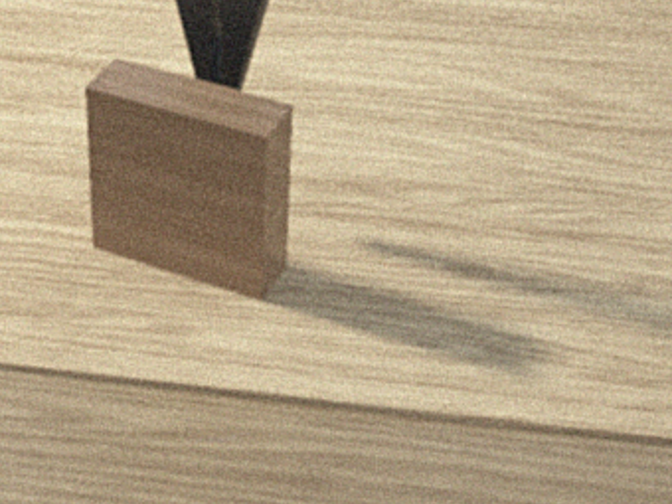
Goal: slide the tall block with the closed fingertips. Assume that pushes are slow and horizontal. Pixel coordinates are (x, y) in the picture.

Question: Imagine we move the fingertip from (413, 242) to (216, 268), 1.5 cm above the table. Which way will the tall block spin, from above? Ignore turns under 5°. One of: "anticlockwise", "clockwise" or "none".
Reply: clockwise
